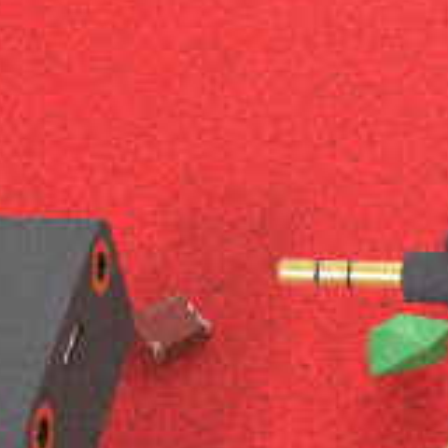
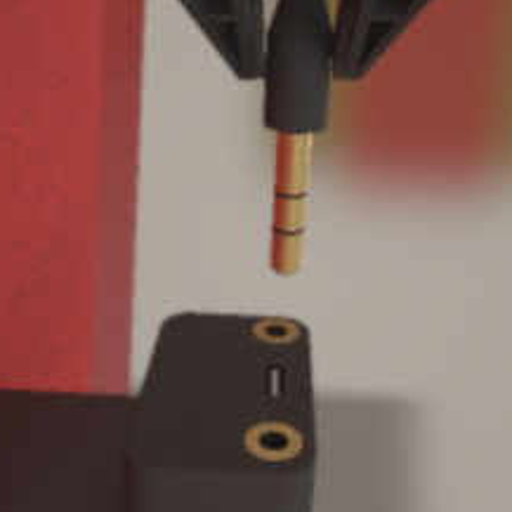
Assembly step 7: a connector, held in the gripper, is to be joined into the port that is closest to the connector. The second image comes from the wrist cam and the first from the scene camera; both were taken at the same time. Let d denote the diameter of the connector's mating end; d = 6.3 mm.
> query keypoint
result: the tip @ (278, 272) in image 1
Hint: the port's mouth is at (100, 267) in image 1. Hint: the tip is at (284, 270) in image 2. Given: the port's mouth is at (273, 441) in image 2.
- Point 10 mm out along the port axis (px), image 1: (142, 268)
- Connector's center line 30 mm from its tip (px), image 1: (406, 276)
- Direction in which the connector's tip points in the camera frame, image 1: [-0.99, -0.02, 0.11]
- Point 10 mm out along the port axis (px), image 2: (276, 404)
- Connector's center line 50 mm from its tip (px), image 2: (301, 14)
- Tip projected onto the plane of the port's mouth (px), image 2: (273, 441)
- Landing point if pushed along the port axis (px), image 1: (101, 266)
